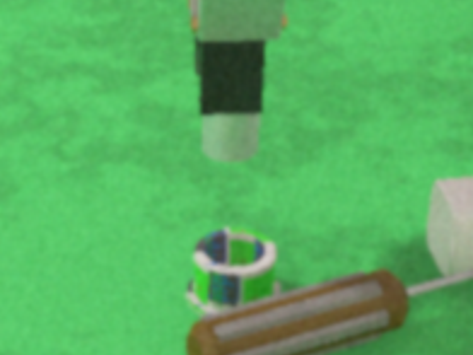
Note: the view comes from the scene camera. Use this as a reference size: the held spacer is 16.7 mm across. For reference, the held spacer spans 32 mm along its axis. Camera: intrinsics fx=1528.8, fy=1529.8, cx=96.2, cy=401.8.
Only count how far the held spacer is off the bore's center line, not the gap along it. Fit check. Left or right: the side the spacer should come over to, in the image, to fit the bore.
Right
